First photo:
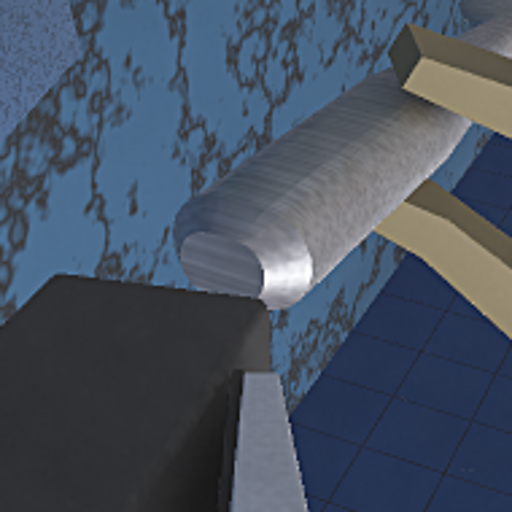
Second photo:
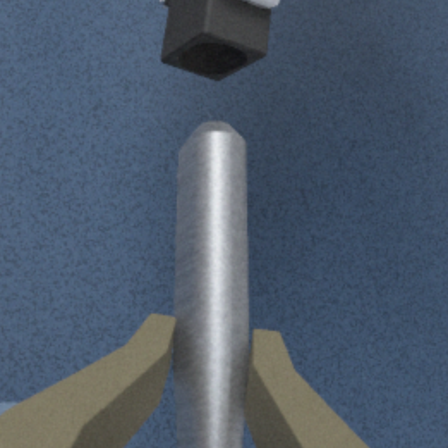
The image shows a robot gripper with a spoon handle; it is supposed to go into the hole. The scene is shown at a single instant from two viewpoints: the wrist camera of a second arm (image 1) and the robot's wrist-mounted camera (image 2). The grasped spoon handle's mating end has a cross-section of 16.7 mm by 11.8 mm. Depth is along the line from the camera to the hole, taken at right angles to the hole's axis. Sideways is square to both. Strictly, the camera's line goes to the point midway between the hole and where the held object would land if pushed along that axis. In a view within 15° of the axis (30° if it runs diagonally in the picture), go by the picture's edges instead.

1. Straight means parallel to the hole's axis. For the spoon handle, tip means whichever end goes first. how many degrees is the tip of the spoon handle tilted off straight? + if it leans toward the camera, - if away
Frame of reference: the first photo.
-7°
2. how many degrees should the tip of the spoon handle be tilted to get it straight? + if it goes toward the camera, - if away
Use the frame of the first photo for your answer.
+7°
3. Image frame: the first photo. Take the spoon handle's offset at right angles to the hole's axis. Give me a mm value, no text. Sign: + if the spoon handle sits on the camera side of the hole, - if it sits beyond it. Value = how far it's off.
2.0
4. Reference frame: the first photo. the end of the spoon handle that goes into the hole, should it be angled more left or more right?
right
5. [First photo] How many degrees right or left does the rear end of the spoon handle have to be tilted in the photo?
9° left.
